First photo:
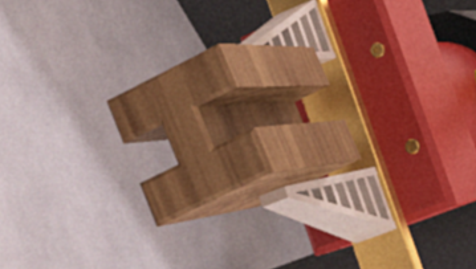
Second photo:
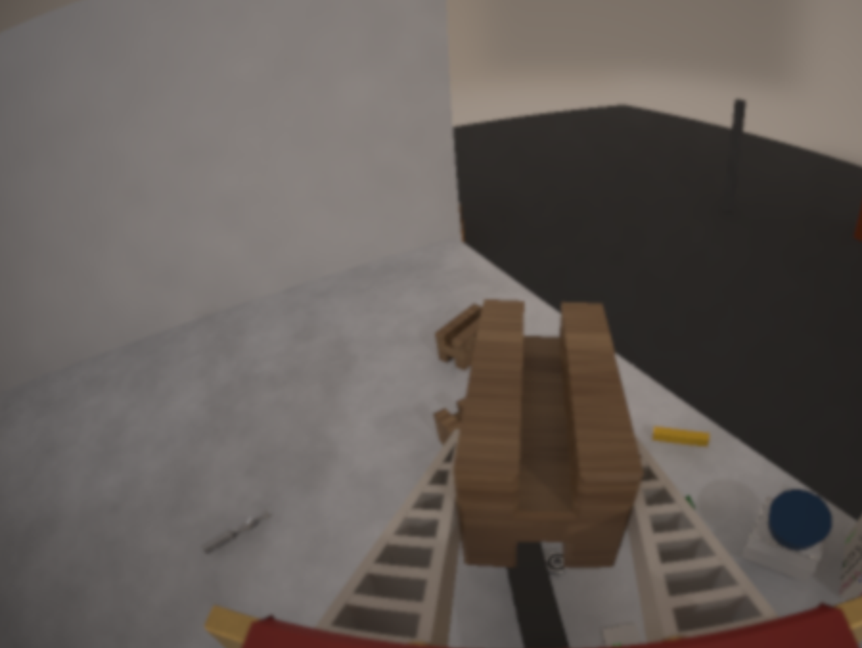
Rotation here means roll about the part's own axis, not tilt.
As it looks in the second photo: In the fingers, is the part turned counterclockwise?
No
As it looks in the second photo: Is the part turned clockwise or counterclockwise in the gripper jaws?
Clockwise
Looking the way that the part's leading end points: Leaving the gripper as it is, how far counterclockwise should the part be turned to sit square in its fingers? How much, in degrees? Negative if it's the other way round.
+4
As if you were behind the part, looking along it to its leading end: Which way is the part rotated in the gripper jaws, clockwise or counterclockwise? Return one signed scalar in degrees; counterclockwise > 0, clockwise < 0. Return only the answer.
-4
